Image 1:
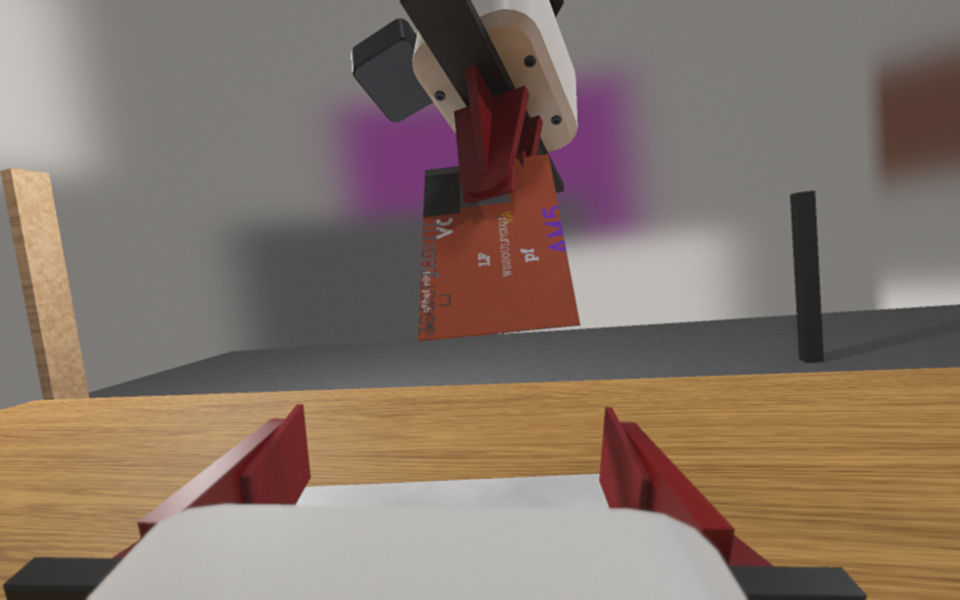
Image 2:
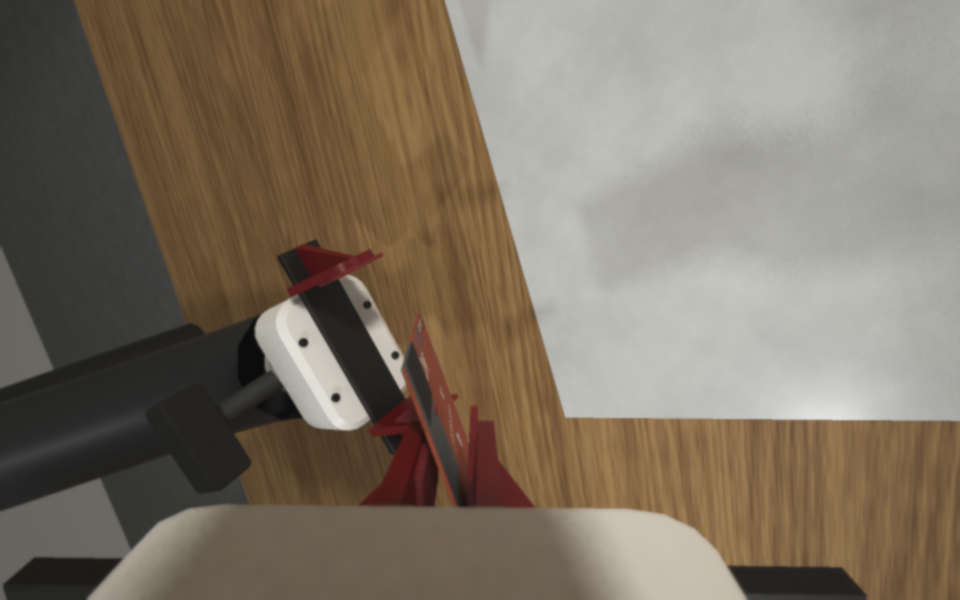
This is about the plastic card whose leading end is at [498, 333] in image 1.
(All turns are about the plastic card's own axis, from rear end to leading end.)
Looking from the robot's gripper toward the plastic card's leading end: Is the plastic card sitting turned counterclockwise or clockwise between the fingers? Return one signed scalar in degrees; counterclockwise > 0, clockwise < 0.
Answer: +20
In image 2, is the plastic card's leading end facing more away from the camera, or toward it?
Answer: Away
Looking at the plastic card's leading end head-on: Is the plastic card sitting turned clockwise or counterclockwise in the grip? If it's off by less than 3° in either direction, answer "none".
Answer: Clockwise
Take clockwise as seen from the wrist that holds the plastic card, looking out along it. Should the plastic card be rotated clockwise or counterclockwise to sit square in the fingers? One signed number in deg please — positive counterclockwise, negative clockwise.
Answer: -20
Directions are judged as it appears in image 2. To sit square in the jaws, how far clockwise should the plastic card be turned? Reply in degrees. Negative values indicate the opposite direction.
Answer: +20
